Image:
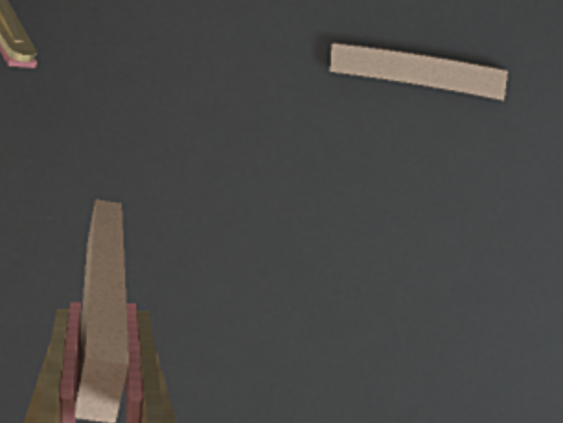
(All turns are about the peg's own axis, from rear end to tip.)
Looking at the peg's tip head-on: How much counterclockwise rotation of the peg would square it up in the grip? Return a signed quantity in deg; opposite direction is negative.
-9

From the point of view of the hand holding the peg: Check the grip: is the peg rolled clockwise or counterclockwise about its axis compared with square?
clockwise
